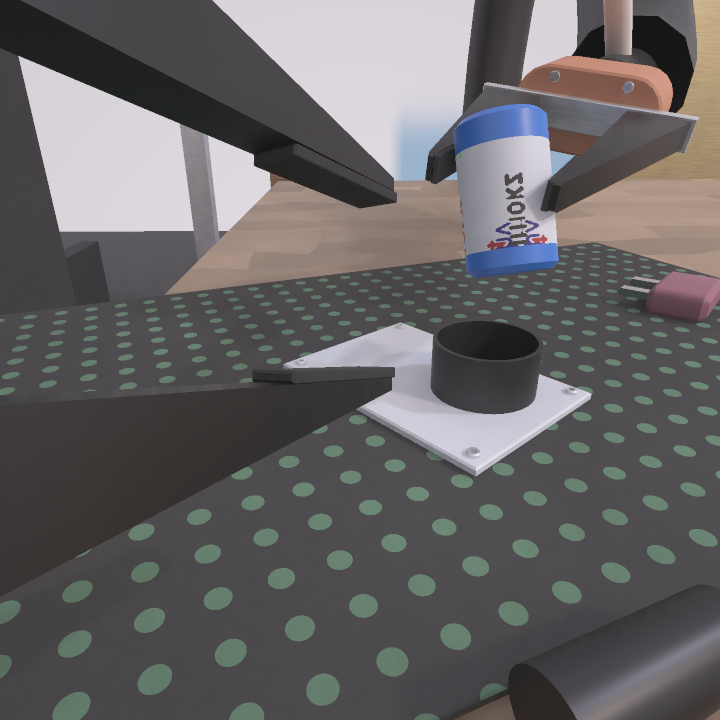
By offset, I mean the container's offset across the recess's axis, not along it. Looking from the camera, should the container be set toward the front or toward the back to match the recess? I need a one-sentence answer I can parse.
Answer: It should be set toward the back.
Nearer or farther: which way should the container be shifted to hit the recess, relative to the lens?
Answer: Farther
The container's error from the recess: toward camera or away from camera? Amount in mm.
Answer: Toward camera, 2 mm.
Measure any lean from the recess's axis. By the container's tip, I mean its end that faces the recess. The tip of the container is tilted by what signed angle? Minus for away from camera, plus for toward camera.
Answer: +17.4°
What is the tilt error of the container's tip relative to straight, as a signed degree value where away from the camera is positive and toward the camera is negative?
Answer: -17.4°
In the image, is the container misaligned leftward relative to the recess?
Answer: No
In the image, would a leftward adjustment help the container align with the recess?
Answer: Yes
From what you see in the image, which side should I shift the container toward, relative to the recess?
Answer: The left
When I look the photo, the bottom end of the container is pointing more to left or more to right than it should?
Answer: right
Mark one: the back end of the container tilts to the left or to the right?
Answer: left
